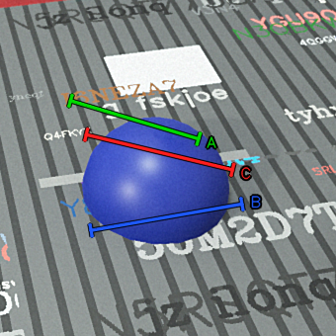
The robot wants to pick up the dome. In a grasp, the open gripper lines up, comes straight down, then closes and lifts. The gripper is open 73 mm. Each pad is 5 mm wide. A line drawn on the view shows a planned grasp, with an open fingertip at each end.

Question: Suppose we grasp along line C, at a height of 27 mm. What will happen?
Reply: It slips out of the fingers as they lift.
